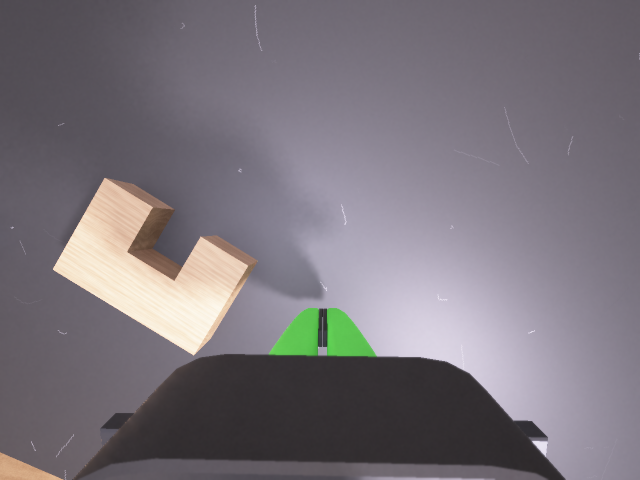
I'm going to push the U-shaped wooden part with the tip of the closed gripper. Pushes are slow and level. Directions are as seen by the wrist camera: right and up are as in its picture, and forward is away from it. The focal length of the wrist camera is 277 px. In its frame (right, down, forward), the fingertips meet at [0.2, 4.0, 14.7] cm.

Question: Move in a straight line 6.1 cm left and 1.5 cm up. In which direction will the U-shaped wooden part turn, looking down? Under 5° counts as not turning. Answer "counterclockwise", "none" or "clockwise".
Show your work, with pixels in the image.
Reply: The push goes from [322, 314] to [208, 285].
In the image, it goes mostly left.
The center of mass is at [159, 269]. Projected to the push's height, it's at [153, 270].
The push's line passes through the center of mass.
Pushing left, through the center of mass, slides it with almost no turn.
Answer: none

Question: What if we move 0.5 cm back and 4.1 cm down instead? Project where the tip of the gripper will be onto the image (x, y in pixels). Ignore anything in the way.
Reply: [323, 398]

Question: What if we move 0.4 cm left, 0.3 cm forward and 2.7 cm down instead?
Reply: [315, 363]

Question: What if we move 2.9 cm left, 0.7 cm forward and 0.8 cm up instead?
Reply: [271, 296]

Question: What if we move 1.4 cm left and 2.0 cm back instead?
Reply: [292, 326]
